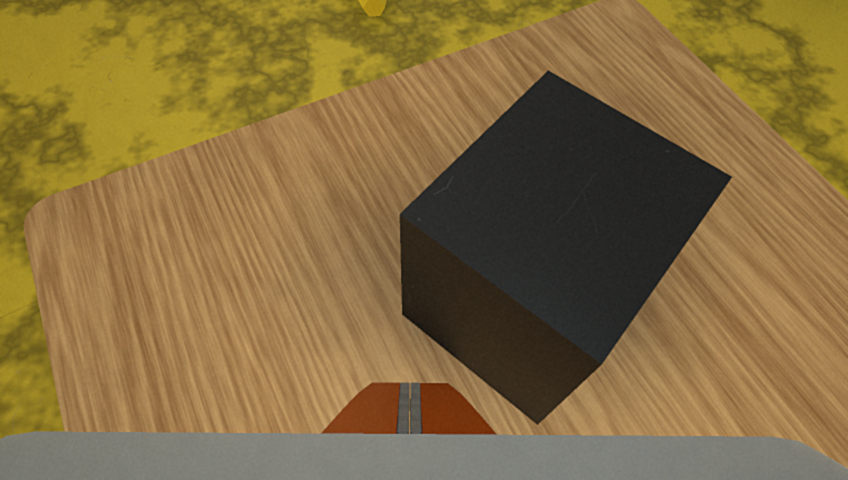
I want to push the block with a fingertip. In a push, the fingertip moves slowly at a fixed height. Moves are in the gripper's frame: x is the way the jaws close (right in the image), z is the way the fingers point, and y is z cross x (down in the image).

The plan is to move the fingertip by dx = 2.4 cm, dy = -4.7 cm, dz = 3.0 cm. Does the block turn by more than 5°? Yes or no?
Yes
